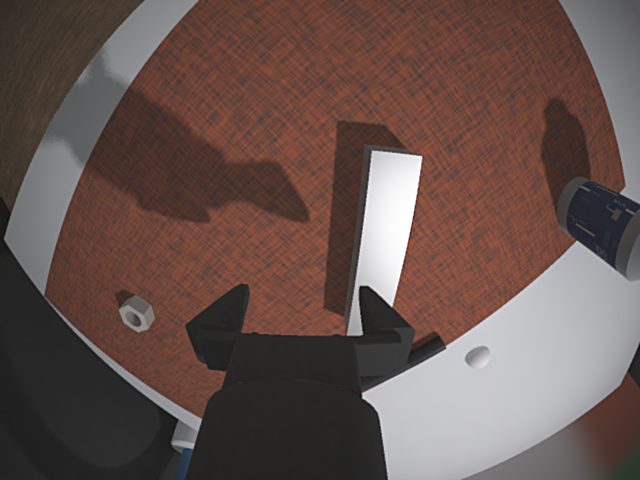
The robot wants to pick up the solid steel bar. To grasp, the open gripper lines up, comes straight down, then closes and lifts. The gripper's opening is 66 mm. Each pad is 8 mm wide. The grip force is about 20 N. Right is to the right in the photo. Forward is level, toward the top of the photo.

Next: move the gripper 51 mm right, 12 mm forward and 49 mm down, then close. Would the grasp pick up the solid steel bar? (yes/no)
yes
